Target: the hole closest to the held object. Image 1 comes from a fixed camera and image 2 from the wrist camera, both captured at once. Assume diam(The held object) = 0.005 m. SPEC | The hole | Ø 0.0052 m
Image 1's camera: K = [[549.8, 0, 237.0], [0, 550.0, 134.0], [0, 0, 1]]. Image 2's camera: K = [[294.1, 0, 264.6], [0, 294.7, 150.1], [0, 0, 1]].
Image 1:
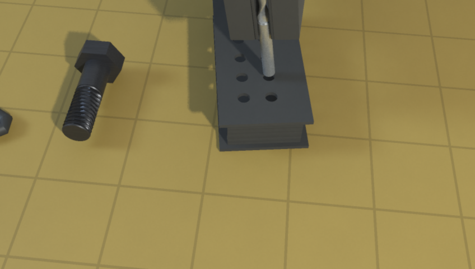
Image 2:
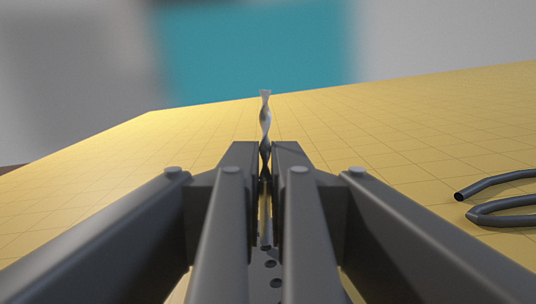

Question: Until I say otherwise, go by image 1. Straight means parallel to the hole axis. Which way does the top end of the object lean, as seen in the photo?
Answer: Left

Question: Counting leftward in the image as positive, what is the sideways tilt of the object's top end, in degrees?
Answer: 7.6°

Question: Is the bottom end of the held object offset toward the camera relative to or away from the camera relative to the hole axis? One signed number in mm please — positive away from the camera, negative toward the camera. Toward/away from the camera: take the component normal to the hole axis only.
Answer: -0.1

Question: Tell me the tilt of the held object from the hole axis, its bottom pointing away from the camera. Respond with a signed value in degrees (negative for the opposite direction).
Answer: +1.3
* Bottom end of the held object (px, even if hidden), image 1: [269, 73]
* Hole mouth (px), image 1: [268, 76]
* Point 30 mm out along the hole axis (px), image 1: [273, 23]
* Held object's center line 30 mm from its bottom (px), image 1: [263, 19]
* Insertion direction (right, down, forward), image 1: [-0.02, 0.59, 0.80]
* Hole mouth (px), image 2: [265, 247]
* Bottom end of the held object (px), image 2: [265, 243]
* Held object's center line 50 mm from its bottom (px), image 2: [265, 132]
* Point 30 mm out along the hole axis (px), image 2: [256, 185]
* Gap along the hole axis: 2.2 mm
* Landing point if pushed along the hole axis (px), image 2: [265, 247]
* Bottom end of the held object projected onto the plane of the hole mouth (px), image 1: [268, 76]
